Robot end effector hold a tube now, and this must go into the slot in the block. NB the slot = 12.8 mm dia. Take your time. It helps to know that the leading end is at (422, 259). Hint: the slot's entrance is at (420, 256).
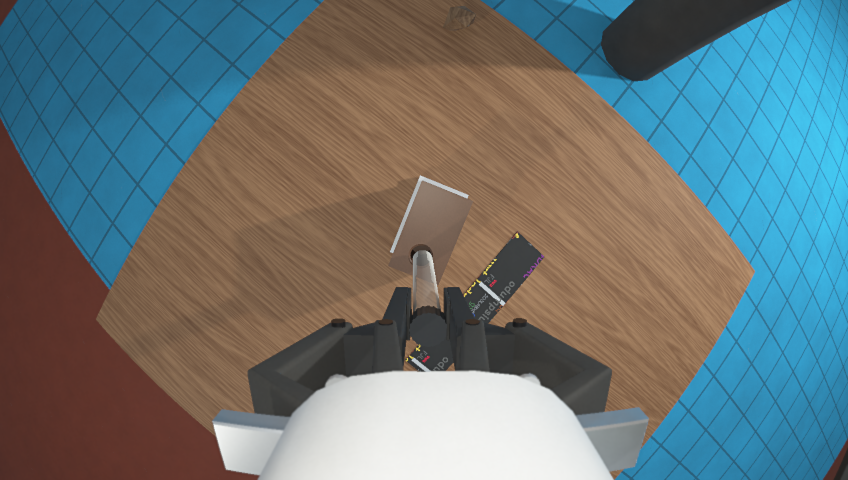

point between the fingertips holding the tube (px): (427, 303)
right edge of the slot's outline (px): (431, 256)
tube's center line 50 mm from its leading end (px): (425, 290)
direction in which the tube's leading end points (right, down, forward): [-0.03, -0.27, 0.96]
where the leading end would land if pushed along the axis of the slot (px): (422, 258)
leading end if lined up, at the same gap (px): (420, 257)
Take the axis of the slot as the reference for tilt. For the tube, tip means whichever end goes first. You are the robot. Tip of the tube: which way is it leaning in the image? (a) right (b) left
b
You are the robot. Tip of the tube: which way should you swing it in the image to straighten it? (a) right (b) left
a
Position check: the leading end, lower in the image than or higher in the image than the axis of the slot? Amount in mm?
lower, 1.3 mm
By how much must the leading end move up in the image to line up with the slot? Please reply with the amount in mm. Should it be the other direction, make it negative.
1.3
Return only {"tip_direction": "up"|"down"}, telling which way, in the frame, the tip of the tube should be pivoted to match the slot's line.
{"tip_direction": "down"}
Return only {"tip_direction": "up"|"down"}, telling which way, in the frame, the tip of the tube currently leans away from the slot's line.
{"tip_direction": "up"}
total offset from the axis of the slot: 1.7 mm
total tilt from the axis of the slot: 6 degrees
